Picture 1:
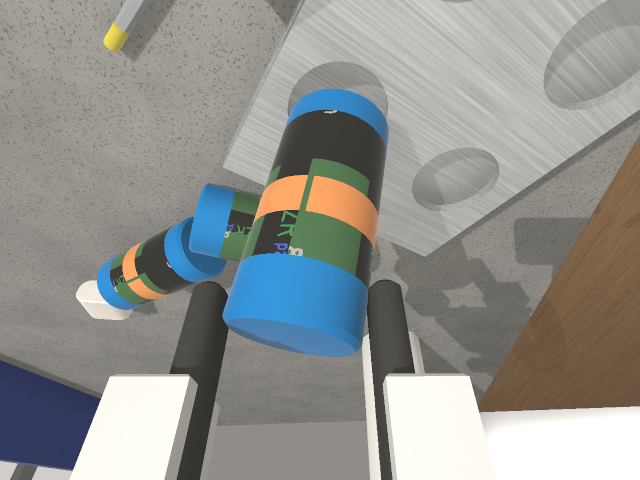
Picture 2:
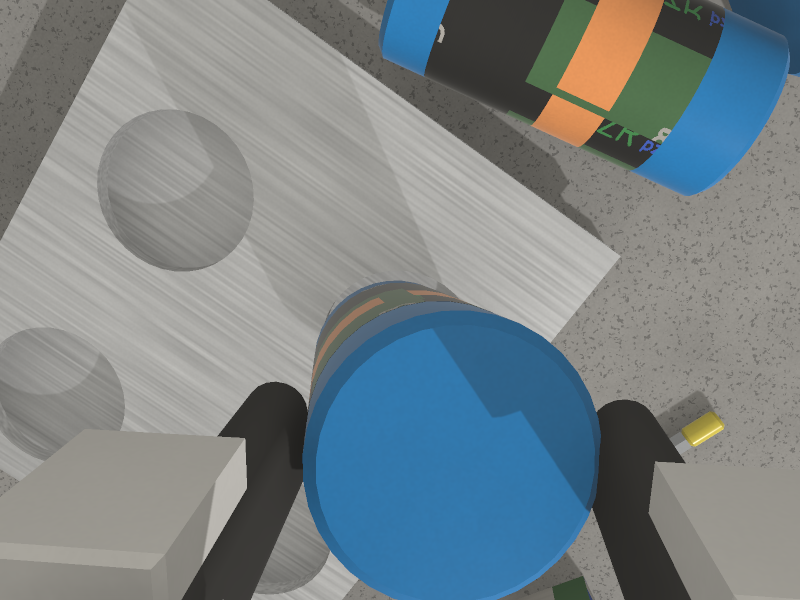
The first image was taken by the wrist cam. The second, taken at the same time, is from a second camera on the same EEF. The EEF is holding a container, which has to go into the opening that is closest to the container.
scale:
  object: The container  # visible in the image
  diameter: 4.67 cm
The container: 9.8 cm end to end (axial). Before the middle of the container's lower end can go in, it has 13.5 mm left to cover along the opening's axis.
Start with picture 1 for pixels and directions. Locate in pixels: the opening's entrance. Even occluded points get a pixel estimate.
[337, 113]
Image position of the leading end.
[338, 130]
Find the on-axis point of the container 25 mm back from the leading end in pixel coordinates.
[328, 171]
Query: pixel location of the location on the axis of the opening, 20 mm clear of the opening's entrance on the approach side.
[338, 137]
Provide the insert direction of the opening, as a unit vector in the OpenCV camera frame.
[0.01, -0.77, 0.63]
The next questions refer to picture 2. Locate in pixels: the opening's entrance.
[398, 347]
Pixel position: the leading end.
[394, 359]
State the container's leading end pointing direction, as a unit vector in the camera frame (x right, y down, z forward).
[-0.11, -0.08, 0.99]
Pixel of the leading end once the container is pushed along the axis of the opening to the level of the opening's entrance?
[398, 345]
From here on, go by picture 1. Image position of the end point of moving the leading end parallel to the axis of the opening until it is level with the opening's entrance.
[337, 114]
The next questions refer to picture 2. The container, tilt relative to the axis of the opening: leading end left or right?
left
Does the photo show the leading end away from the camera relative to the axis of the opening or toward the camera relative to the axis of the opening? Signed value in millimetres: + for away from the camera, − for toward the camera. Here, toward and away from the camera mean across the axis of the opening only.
-0.6
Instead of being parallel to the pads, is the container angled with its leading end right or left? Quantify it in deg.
10.6 degrees left
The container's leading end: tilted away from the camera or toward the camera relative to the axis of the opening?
away
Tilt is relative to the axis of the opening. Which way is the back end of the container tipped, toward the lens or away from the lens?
Toward the lens
